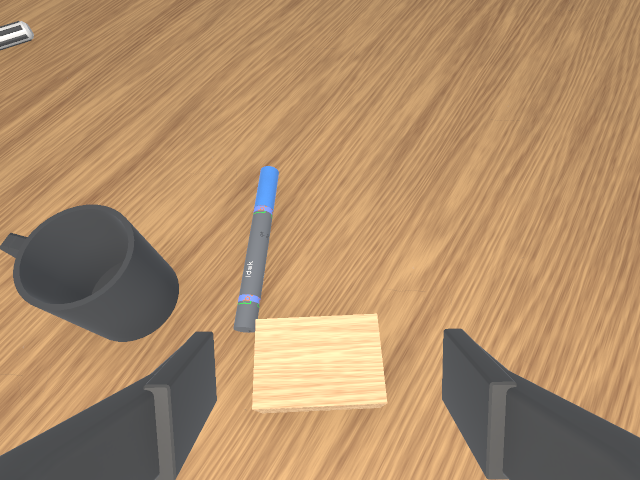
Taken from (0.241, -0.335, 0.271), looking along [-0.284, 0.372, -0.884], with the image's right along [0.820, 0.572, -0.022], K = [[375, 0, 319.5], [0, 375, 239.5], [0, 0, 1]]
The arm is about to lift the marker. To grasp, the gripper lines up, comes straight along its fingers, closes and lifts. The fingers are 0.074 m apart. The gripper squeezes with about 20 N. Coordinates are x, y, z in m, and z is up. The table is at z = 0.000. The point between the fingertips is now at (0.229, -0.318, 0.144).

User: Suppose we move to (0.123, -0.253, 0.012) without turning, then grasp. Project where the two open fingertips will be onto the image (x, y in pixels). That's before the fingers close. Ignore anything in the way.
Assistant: (217, 243) and (311, 242)

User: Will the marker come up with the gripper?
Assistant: Yes.
